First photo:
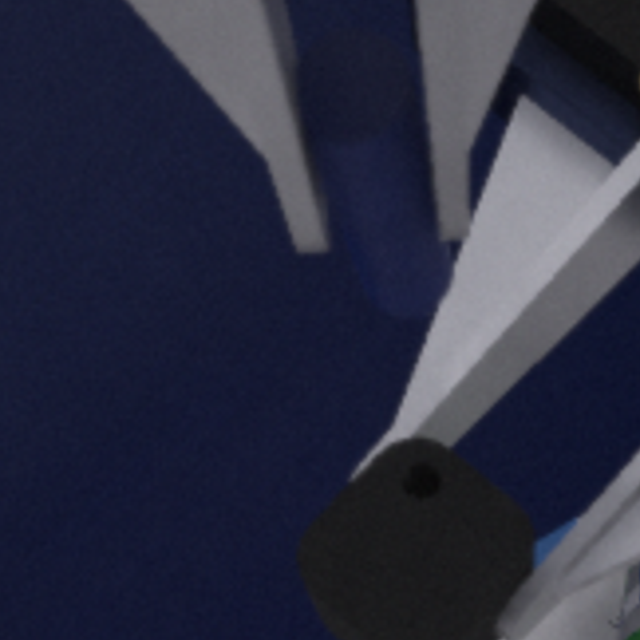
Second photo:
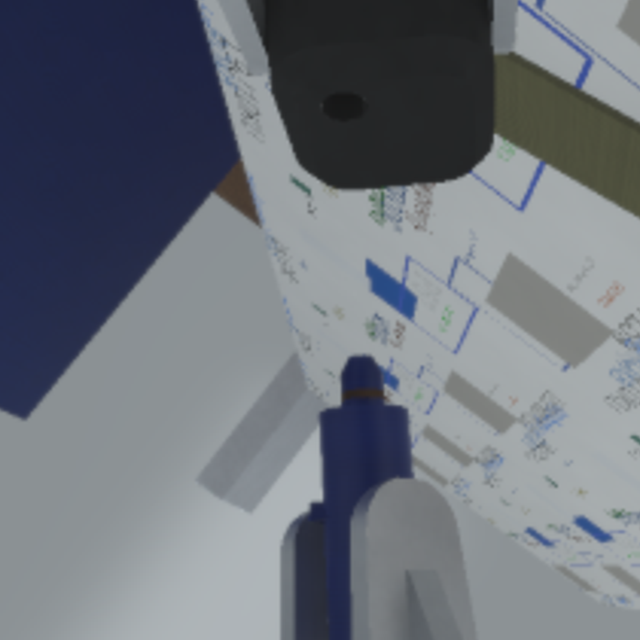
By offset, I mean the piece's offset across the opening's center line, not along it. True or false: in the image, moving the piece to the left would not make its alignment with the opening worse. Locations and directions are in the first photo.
True

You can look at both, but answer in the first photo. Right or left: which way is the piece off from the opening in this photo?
It's off to the right.

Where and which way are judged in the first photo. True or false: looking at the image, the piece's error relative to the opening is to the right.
True

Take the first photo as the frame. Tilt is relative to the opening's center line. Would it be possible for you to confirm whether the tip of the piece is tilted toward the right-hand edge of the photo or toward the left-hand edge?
It is tilted toward the right-hand edge.

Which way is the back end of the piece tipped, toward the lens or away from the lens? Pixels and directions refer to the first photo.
Toward the lens

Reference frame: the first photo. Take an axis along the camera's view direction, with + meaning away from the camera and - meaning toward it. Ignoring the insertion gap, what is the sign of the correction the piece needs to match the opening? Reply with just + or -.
-

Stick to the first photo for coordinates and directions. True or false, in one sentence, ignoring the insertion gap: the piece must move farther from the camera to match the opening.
False, it must not move farther from the camera.

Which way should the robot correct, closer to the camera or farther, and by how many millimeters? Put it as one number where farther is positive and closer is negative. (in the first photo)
-2.5 mm
